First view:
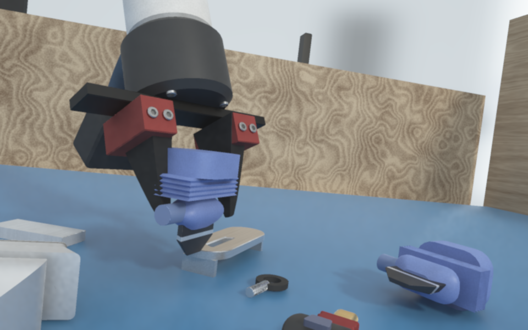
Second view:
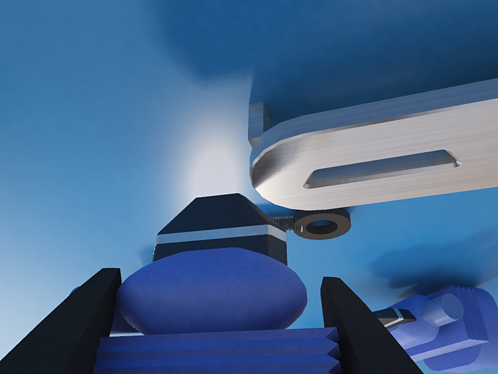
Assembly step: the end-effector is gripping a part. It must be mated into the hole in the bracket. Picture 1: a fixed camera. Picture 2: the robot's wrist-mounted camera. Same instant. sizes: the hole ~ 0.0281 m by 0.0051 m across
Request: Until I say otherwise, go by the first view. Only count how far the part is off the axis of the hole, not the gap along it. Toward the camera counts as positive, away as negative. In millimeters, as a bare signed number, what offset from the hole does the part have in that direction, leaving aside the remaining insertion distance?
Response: 29.5

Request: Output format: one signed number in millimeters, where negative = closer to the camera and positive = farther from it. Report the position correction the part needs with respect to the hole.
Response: 29.5

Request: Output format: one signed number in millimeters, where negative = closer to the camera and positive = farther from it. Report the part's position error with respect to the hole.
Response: -29.5

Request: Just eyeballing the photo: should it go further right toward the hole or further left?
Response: It should go further right.

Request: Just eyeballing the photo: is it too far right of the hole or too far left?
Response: It's too far left.
